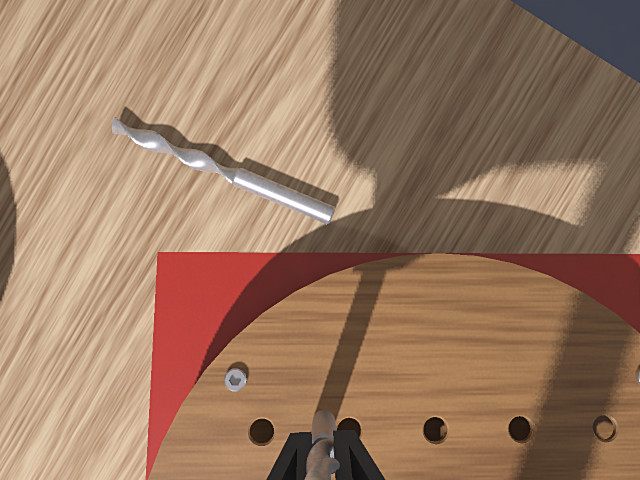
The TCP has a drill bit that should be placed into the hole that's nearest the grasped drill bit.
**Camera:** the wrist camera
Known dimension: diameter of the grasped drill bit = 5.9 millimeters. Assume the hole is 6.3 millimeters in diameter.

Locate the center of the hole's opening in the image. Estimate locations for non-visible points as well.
(349, 430)
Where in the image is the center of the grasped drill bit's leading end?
(323, 421)
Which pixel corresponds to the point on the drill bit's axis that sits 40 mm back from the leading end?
(323, 460)
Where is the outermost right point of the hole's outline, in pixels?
(361, 430)
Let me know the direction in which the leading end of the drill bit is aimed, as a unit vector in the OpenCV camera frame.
[0.01, 0.17, 0.99]
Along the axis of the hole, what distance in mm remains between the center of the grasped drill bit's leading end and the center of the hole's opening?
Unclear from nearly end-on: about 0 to 10 mm. A side view would help.
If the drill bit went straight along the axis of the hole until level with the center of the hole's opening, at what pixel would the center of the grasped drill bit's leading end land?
(323, 421)
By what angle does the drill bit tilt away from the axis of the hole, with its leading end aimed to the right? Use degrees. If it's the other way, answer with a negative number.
3
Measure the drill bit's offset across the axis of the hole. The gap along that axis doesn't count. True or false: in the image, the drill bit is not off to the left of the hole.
False
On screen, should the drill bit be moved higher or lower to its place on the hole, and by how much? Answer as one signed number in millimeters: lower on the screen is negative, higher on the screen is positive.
-2 mm
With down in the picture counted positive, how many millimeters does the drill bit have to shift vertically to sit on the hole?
2 mm
